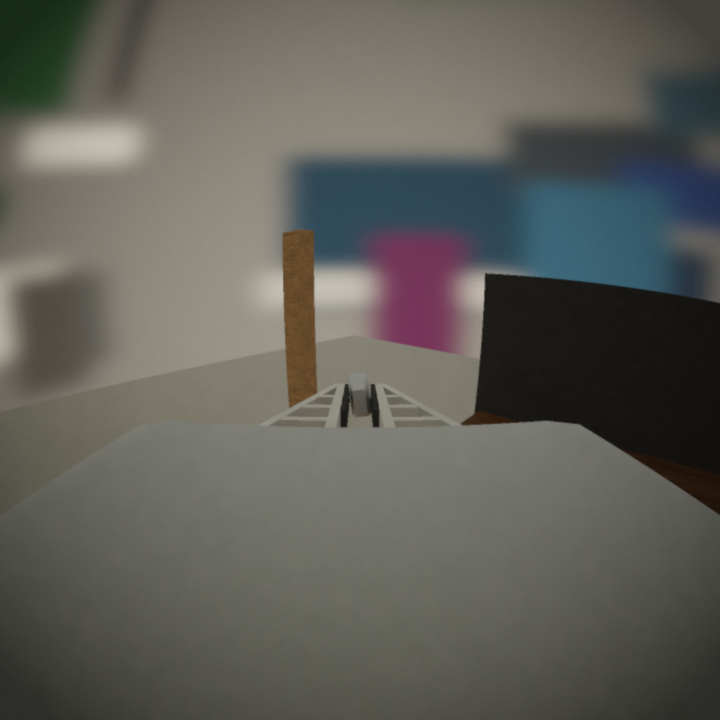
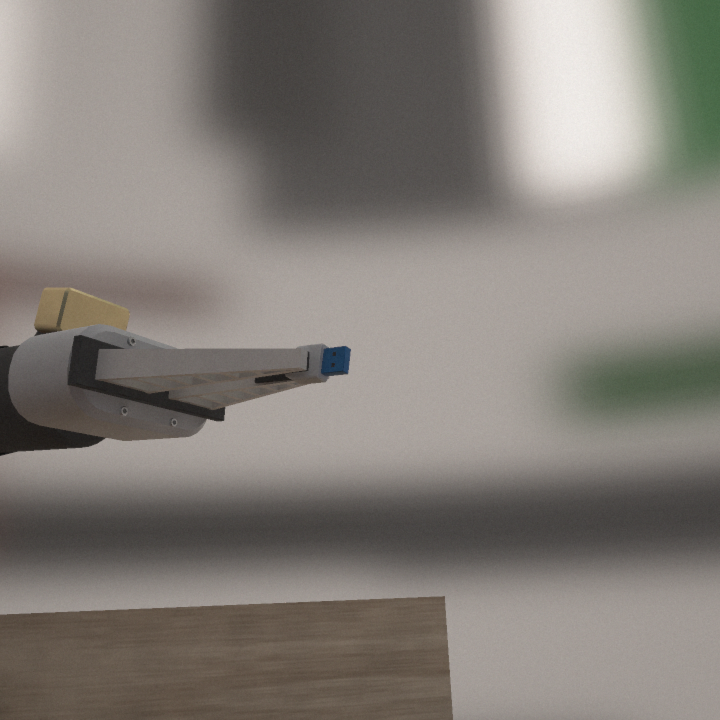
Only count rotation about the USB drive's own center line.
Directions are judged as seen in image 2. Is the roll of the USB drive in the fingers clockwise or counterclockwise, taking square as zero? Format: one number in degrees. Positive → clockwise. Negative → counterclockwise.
6.6

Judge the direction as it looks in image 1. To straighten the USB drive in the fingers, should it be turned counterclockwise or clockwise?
clockwise
